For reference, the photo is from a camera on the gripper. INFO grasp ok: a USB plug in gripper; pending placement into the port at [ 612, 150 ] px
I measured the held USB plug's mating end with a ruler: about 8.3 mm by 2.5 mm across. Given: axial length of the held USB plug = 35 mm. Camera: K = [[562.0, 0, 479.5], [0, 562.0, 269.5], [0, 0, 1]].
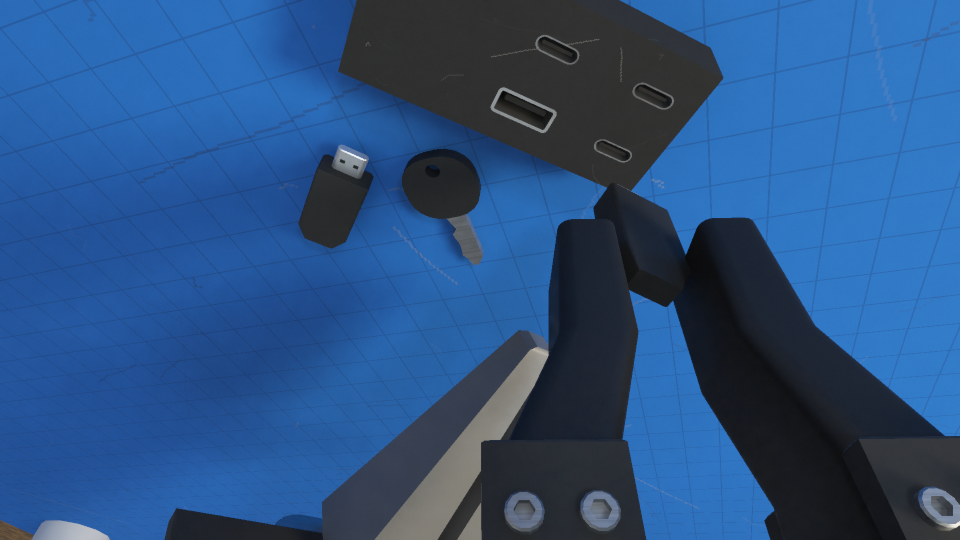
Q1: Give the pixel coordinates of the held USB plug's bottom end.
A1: x=625, y=193

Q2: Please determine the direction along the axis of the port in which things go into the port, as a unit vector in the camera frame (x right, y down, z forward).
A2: [0.09, -0.71, 0.69]

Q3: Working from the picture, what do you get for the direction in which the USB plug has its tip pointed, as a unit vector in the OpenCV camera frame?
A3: [0.08, -0.57, 0.82]

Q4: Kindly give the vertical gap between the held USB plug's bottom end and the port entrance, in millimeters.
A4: 7.9 mm

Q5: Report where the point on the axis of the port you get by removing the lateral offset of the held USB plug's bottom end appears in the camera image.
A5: x=615, y=171

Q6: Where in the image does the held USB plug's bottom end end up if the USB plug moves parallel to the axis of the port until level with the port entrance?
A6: x=622, y=172

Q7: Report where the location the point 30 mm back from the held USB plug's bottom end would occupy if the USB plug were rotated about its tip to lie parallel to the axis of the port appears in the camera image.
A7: x=639, y=294

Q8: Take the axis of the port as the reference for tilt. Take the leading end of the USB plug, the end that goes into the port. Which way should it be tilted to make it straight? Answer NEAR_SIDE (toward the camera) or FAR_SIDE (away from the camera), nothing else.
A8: NEAR_SIDE

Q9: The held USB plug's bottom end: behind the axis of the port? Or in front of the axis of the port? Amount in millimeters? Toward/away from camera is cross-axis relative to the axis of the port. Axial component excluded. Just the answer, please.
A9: Behind, 6.4 mm

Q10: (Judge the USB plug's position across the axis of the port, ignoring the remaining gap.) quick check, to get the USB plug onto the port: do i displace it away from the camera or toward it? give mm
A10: toward the camera, 6.4 mm

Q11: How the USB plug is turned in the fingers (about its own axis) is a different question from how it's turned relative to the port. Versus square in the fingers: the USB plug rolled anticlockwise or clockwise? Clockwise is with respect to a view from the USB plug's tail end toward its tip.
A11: Clockwise

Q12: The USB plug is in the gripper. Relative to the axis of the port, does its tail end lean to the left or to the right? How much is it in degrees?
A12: Right, 4°

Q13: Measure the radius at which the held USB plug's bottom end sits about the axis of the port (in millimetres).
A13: 6.6 mm
